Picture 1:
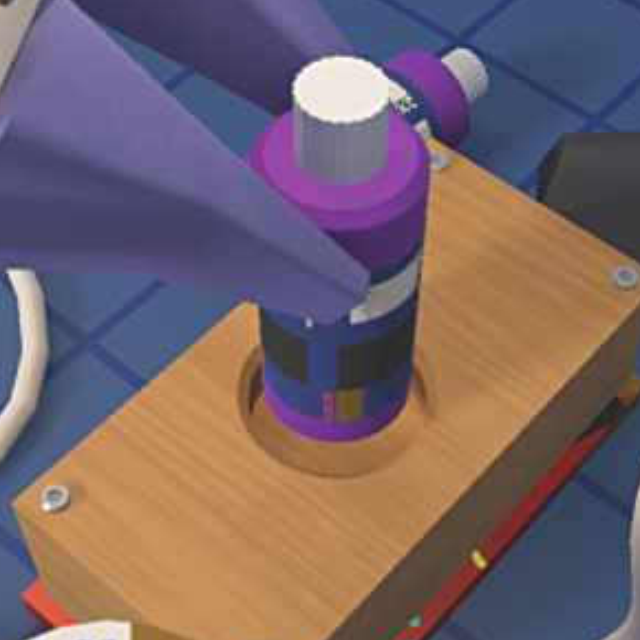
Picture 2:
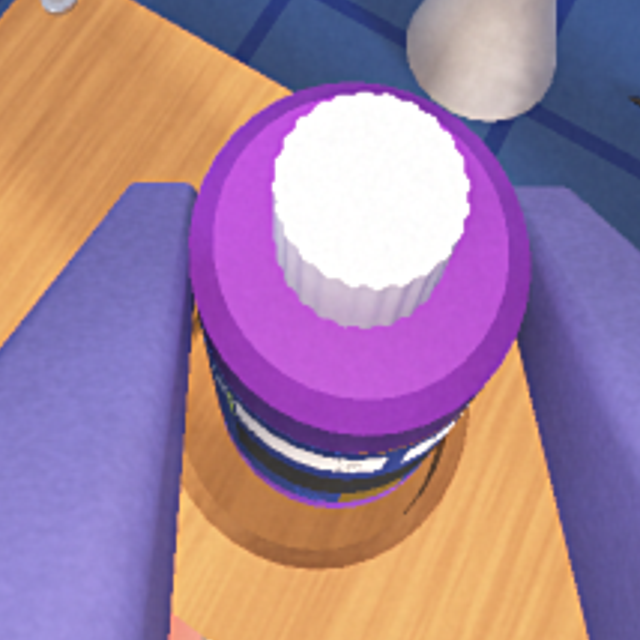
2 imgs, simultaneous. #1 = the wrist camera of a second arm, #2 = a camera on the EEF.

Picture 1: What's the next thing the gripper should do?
It's lined up and straight, so push it straight in.
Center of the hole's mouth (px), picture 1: (338, 391)
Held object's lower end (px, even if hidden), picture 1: (336, 387)
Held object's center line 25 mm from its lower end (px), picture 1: (338, 299)
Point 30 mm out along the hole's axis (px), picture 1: (341, 289)
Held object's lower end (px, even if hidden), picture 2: (330, 378)
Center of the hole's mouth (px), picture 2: (313, 384)
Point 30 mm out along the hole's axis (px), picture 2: (328, 326)
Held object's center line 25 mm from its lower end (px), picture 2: (340, 331)
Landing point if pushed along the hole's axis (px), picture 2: (328, 384)
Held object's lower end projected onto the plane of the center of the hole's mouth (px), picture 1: (336, 399)
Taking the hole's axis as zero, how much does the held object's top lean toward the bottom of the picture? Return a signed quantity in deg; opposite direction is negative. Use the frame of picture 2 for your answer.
1
